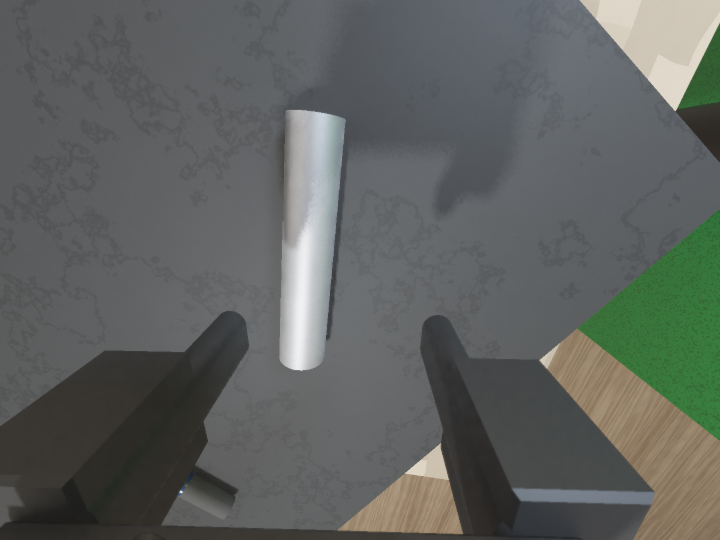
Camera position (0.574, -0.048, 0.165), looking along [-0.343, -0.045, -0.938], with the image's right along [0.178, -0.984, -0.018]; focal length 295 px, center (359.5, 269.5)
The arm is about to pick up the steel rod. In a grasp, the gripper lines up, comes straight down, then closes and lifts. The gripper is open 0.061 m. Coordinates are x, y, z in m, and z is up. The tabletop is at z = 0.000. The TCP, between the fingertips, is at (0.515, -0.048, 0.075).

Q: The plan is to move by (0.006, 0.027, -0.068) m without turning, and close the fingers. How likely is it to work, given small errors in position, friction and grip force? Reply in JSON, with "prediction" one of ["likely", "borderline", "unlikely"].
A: {"prediction": "likely"}
